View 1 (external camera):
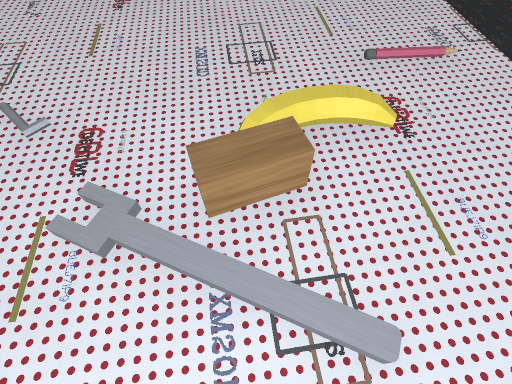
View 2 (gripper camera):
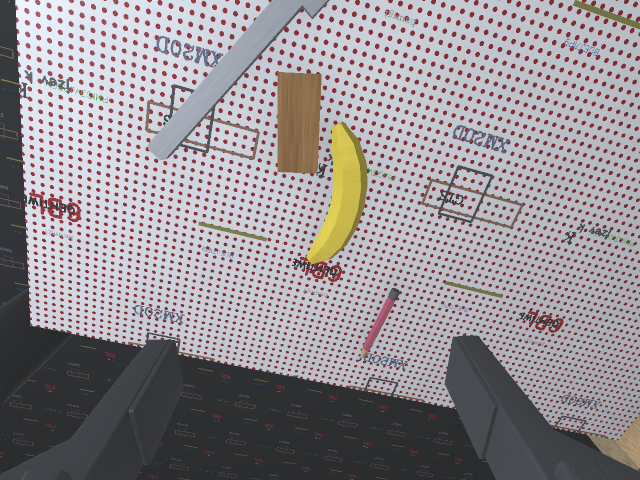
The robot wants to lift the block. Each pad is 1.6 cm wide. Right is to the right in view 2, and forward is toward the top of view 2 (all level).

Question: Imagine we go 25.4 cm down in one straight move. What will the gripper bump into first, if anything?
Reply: The banana
